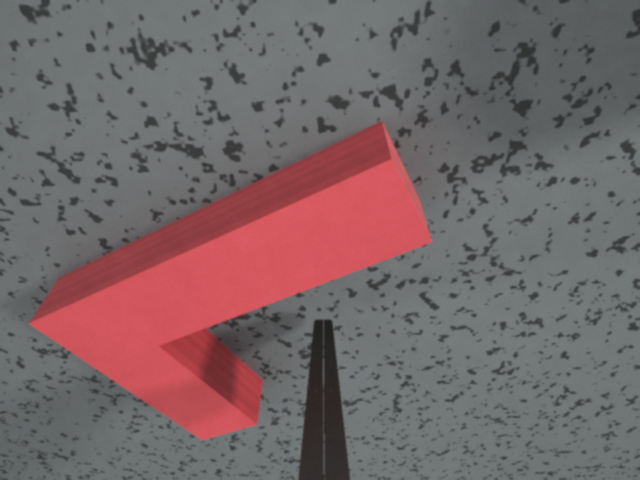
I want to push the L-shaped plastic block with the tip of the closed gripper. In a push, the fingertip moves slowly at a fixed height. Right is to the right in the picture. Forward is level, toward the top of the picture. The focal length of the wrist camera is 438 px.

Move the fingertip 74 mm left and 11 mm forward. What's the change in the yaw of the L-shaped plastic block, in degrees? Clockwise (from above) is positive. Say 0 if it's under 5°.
21
